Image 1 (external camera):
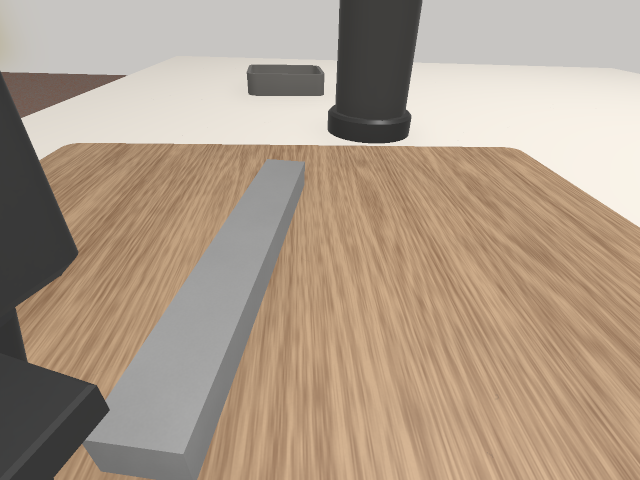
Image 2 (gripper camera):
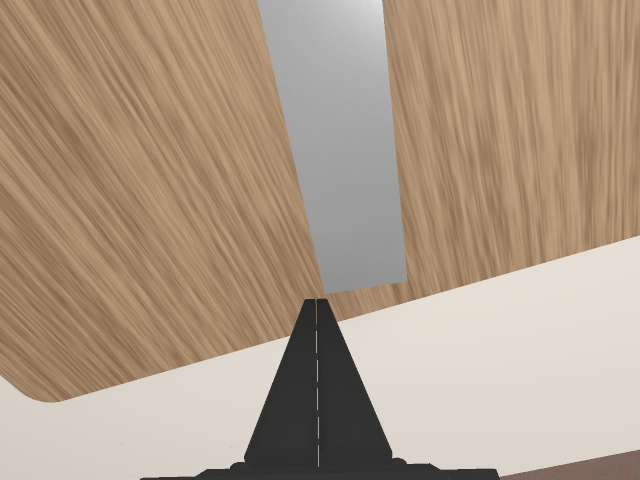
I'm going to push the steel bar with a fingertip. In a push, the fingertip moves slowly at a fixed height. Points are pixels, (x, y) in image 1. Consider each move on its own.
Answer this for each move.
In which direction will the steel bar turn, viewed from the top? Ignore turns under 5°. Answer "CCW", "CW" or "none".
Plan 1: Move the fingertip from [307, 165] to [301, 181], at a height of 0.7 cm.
none
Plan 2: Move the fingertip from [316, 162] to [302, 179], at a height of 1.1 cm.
none
